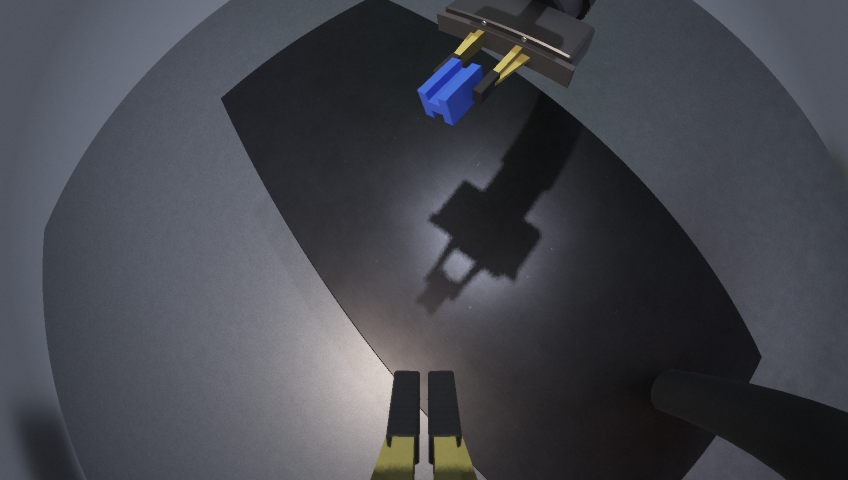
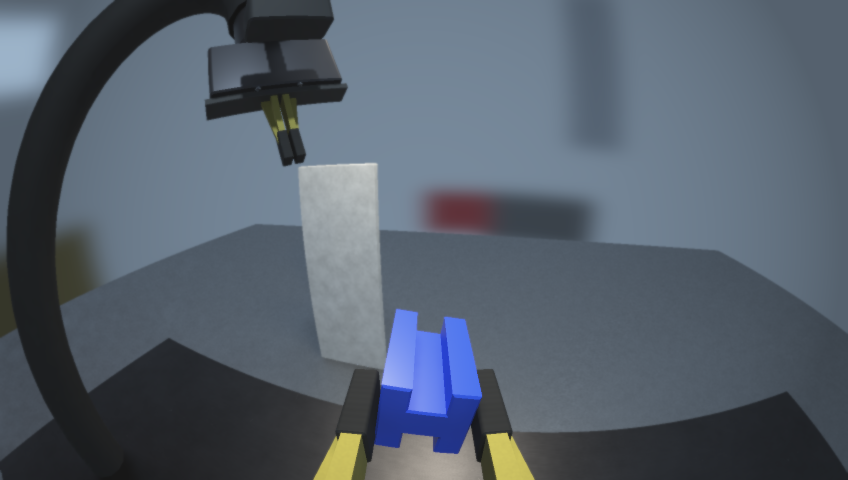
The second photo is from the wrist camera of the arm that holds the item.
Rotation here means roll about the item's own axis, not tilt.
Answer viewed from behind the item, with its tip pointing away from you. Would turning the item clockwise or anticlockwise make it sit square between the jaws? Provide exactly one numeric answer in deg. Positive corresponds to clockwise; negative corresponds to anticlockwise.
-10

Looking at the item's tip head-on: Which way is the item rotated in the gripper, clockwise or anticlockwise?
anticlockwise

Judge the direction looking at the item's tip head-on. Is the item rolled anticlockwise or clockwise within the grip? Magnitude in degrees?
anticlockwise, 10°

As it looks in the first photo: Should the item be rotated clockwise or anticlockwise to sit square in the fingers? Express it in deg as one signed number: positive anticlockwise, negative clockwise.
-10
